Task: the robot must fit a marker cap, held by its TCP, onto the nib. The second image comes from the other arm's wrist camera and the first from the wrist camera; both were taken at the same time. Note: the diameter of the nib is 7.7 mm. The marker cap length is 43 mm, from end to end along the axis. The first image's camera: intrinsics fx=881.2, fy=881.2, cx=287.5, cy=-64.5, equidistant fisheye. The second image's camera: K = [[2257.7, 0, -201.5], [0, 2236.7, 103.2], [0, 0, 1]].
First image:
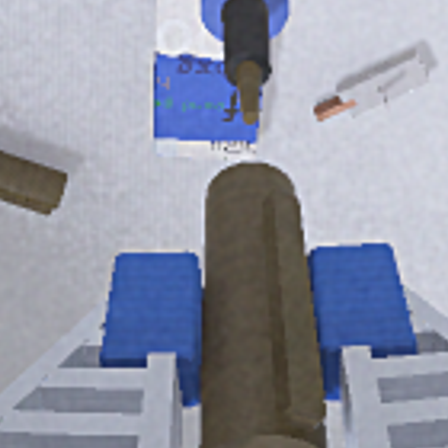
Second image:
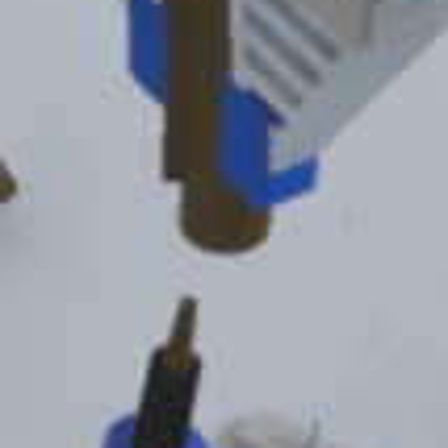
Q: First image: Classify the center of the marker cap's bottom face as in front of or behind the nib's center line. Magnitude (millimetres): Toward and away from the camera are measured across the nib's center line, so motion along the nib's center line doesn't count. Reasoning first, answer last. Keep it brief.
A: The first image: leading end at [251, 197], nib at [250, 118]
The second image: leading end at [224, 224], nib at [189, 301]
Let g be the gap along the axis, d the offset away from the first image's camera, and s the offset to the right in the first image
s ≈ -0.4 mm
In the first image it looks 10.1 mm out along the axis: 0.63 g + 0.78 d = 10.1
In the second image it looks 2.2 mm across the axis (right is positive): 0.74 d - 0.67 s = 2.2
Solving: g = 12.8 mm, d = 2.6 mm
Answer: behind, 2.6 mm
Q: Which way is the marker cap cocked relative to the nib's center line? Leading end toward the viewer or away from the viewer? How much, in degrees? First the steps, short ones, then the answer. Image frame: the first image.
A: Leading end at [251, 197]
30 mm back along its center line: [259, 369]
If it were straight, that would be at [262, 397]
The difference has a component of 24.5 px toward the viewer
At about 5.33 px/mm, that's 24.5 / 5.33 = 4.6 mm
Its back end leans asin(4.6 / 30) = 9° that way, so its leading end points away from the viewer
Answer: away, 9°
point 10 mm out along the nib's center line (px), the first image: [253, 167]
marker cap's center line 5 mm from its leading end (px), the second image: [226, 195]
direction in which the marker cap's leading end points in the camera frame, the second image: [0.08, 0.74, 0.67]
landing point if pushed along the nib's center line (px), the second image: [207, 298]
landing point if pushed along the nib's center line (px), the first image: [247, 132]
